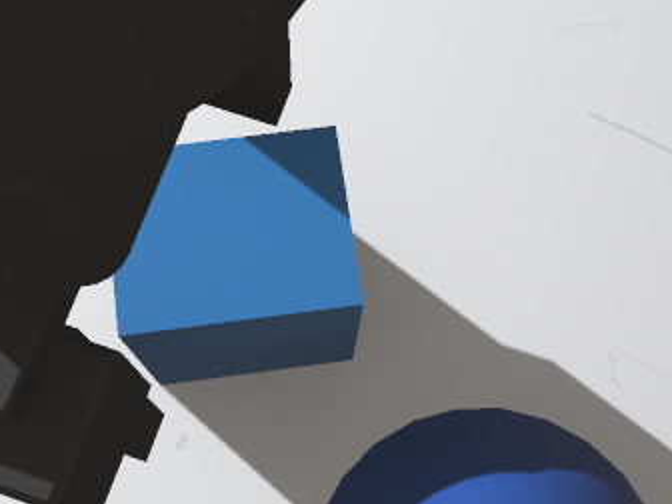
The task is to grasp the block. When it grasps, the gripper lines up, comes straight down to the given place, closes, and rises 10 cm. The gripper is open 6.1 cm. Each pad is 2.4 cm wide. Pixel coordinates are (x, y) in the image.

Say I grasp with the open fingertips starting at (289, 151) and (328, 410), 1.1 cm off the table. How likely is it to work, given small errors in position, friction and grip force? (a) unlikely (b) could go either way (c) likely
c
